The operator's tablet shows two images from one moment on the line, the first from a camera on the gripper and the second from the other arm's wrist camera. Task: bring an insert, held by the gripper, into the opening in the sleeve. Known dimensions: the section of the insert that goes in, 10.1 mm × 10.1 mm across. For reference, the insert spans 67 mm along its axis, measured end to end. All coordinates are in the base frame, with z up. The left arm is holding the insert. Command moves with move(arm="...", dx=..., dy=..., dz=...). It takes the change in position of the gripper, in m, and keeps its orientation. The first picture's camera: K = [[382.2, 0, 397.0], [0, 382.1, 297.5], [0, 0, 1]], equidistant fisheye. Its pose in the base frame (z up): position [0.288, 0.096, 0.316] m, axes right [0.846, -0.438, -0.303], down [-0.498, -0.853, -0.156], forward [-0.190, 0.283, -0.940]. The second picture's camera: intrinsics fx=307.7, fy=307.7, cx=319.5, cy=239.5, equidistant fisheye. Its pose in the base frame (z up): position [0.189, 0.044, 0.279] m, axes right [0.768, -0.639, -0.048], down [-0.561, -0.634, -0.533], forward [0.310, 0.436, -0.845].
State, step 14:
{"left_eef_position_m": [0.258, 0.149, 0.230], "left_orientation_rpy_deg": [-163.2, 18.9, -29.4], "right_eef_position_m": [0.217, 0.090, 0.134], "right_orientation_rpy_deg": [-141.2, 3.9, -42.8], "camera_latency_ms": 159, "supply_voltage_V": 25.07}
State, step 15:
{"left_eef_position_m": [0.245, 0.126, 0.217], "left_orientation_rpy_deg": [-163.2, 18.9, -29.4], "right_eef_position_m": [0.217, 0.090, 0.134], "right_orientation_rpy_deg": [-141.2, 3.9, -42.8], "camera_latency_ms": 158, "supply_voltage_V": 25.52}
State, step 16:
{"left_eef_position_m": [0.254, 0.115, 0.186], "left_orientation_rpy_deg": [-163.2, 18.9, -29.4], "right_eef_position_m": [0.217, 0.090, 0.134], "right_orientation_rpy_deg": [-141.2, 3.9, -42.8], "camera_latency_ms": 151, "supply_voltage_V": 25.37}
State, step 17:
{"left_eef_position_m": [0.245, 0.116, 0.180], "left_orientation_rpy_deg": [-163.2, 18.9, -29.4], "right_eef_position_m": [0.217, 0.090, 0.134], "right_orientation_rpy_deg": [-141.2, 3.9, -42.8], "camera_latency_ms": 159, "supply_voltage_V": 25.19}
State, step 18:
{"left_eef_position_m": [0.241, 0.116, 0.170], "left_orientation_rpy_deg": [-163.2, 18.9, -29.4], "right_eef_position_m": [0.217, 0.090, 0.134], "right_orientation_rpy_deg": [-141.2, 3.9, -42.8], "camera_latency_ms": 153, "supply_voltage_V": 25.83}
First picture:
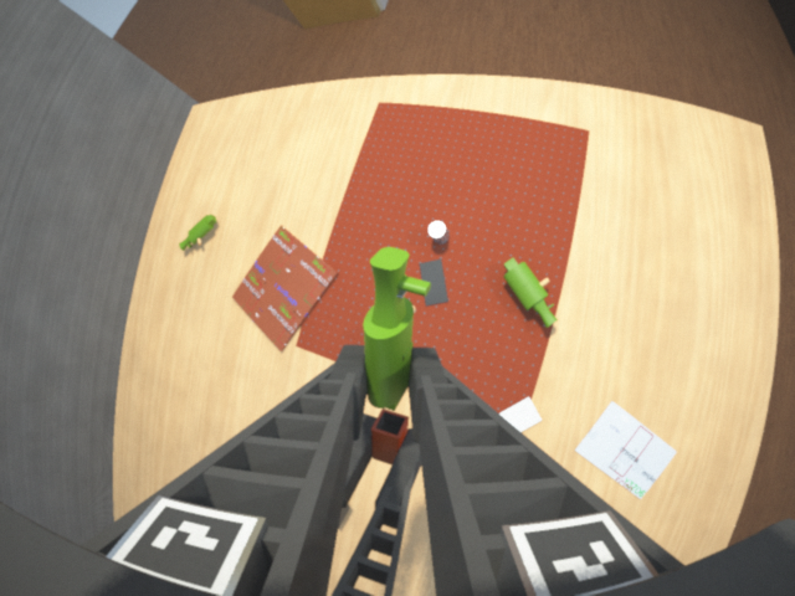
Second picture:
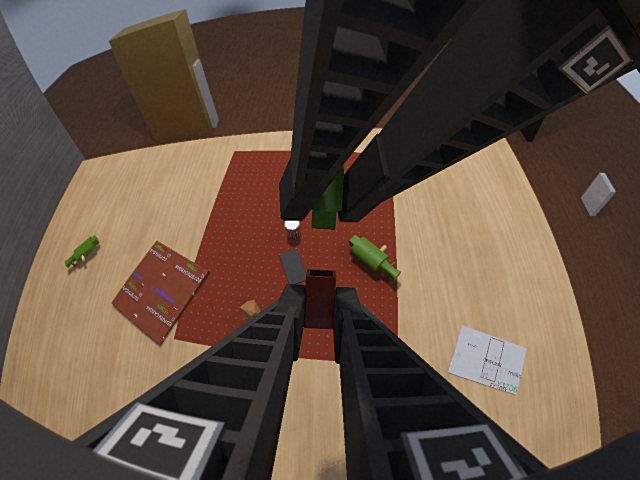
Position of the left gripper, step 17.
[0.245, 0.116, 0.180]
